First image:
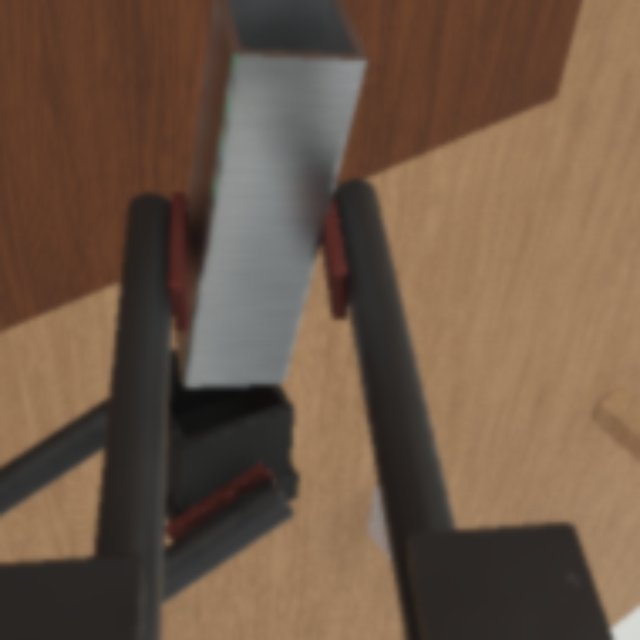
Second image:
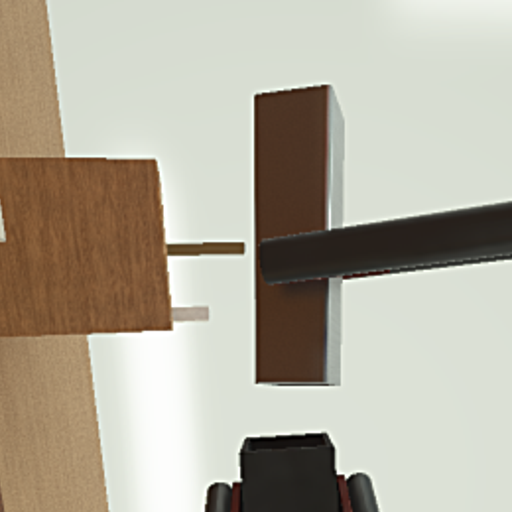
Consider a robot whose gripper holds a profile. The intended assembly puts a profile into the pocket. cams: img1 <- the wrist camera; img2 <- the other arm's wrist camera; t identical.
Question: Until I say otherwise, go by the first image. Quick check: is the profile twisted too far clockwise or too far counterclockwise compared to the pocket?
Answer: clockwise
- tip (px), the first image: (227, 344)
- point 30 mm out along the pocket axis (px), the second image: (279, 331)
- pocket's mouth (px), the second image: (286, 441)
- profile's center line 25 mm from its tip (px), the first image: (245, 249)
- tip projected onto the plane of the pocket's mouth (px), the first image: (227, 397)
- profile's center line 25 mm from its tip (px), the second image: (299, 291)
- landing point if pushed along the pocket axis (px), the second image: (302, 440)
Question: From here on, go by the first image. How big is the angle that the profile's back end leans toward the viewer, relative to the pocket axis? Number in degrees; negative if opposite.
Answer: 1
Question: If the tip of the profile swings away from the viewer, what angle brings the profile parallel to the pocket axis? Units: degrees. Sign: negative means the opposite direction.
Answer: -1
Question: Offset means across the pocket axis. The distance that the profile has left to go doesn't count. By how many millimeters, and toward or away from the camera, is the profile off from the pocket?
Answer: 3.8 mm toward the camera.
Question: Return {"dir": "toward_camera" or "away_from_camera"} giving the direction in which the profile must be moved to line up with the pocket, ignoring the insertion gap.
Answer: {"dir": "away_from_camera"}
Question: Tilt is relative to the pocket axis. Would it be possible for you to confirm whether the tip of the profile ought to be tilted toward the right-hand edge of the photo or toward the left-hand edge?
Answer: It ought to be tilted toward the right-hand edge.
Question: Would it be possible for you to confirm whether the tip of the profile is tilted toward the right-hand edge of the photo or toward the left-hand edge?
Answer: It is tilted toward the left-hand edge.
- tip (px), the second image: (299, 384)
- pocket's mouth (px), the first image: (213, 383)
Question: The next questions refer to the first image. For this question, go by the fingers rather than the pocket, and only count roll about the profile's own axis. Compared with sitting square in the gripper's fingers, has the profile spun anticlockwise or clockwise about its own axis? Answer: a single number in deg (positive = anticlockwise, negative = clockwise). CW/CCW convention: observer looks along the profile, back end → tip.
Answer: 6
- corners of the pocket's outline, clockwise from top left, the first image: (146, 363), (239, 333), (283, 403), (184, 438)
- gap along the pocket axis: 15.5 mm
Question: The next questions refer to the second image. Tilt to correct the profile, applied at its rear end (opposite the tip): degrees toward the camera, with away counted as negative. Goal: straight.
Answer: 6°
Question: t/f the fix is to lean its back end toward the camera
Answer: true
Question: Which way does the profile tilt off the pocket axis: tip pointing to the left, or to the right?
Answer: left
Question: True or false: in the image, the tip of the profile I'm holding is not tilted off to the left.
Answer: False
